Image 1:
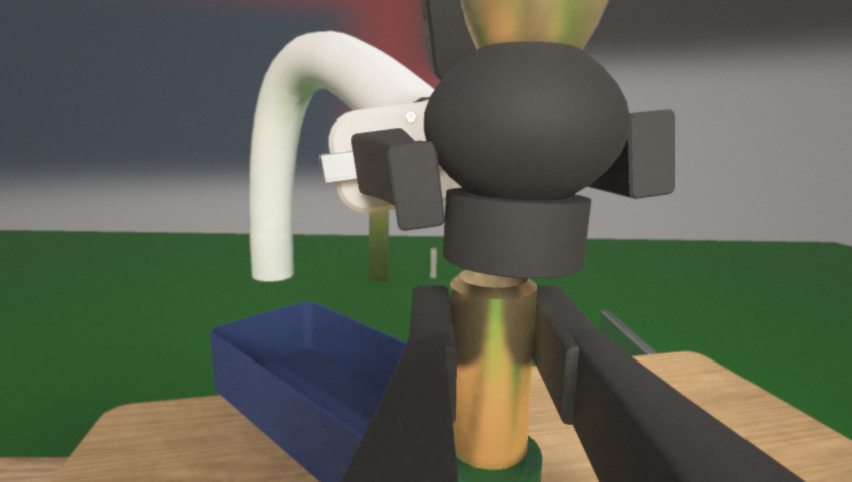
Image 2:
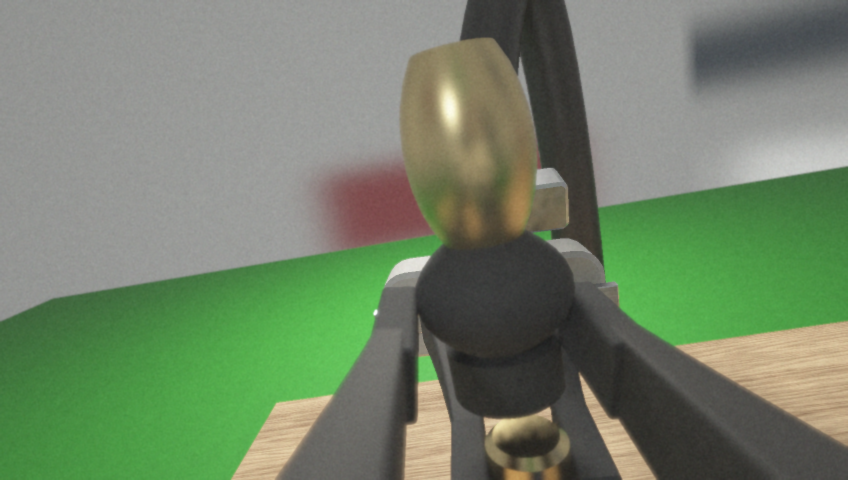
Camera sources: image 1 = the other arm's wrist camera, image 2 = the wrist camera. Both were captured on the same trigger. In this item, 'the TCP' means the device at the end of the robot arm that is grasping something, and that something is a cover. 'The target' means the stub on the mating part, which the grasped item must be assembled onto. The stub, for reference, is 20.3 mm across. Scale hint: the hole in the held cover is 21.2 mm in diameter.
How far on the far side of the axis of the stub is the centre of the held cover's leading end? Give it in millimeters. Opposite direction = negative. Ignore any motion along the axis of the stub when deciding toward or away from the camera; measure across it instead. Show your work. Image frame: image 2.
Image 2: leading end at [508, 385], stub at [525, 434]
Image 1: leading end at [511, 259], stub at [493, 276]
Let g be the gap along the axis, d the offset away from image 2's camera, and s the offset to the right in image 2
s ≈ -2.6 mm
In image 2 it looks 12.1 mm out along the axis: 0.8 g + 0.61 d + 0.01 s = 12.1
In image 1 it looks 3.9 mm out along the axis: 0.96 g - 0.29 d - 0.03 s = 3.9
Solving: g = 7.2 mm, d = 10.5 mm
Answer: 10.5

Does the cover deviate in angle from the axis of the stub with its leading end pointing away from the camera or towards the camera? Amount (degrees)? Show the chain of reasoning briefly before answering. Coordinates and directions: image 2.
If it were straight, the cover would be seen about 58° from end-on
It's seen about 58° from end-on
Its back end leans 58 - 58 = 0°
Answer: 0°

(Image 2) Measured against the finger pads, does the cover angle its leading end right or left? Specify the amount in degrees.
10° right

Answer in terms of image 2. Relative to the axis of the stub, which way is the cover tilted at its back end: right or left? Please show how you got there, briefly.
Leading end at [508, 385]
50 mm back along its center line: [477, 200]
If it were straight, that would be at [485, 198]
The difference has a component of 8.6 px left
At about 4.24 px/mm, that's 8.6 / 4.24 = 2.0 mm
Its back end leans asin(2.0 / 50) = 2° that way, so its leading end points right
Answer: left
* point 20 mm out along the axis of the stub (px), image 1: [496, 192]
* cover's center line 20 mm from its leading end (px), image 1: [519, 162]
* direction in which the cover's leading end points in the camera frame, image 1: [-0.04, 0.98, 0.21]
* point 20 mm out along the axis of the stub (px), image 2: [516, 360]
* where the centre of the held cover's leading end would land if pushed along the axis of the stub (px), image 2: [511, 409]
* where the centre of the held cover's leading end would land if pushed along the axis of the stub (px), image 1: [509, 291]

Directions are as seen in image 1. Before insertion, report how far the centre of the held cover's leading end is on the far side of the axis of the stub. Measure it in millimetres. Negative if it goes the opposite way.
-10.2

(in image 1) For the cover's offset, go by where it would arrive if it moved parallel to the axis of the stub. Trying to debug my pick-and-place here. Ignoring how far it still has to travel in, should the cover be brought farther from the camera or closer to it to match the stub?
Farther
